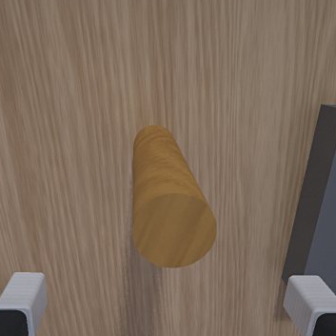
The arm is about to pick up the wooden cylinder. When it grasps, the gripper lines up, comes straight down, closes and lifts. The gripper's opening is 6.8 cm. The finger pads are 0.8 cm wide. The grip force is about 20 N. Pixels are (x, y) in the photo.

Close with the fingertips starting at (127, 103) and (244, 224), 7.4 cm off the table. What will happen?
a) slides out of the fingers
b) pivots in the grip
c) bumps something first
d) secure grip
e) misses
a
